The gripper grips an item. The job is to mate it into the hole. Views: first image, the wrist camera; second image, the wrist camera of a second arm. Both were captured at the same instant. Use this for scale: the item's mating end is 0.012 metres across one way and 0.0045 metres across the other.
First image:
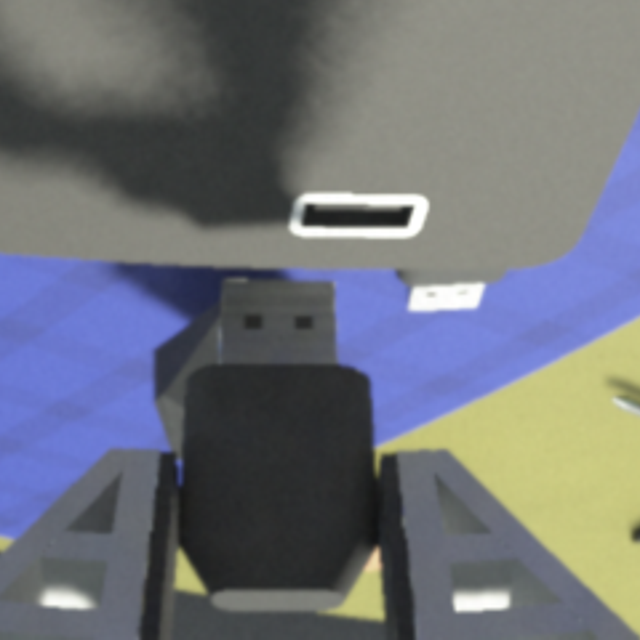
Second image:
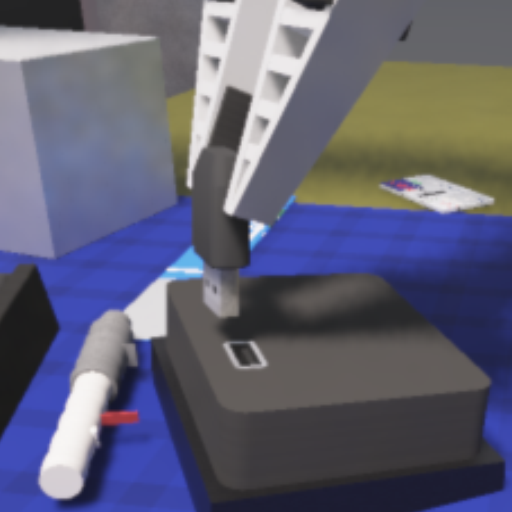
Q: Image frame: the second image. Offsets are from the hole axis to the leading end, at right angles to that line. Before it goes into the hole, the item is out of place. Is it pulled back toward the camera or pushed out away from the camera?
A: Pushed out
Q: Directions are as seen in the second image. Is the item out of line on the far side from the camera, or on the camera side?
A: On the far side from the camera, 7.7 mm.
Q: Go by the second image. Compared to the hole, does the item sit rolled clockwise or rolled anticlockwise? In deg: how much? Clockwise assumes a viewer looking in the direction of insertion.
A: anticlockwise, 6°
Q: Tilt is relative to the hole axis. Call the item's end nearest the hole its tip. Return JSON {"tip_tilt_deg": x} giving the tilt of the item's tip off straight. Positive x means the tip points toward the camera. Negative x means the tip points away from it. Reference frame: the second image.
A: {"tip_tilt_deg": 3}
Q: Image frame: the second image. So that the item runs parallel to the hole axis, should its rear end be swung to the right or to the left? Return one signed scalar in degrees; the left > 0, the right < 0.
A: -1
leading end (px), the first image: (278, 290)
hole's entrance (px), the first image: (358, 215)
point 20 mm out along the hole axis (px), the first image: (376, 368)
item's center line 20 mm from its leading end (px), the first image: (278, 452)
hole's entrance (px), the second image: (245, 354)
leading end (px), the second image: (220, 309)
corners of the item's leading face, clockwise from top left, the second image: (203, 302), (222, 300), (239, 316), (219, 318)
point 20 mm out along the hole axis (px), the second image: (247, 270)
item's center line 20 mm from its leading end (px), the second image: (220, 223)
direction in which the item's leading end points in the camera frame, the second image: [-0.09, 0.93, 0.34]
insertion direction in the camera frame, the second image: [-0.12, 0.92, 0.39]
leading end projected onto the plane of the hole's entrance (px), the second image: (220, 340)
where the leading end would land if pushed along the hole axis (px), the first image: (275, 234)
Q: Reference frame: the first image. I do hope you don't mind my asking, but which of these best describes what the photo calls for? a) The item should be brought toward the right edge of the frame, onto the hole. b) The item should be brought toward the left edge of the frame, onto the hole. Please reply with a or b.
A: a
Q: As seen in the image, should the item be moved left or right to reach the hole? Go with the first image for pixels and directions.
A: Right
